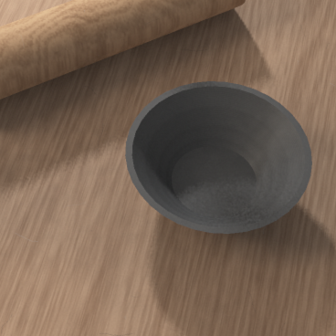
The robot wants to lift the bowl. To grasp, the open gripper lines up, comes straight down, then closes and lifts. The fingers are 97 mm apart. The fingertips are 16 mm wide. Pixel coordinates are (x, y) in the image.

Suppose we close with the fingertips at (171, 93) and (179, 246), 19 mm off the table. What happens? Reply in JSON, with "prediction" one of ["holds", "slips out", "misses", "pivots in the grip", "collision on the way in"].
{"prediction": "holds"}
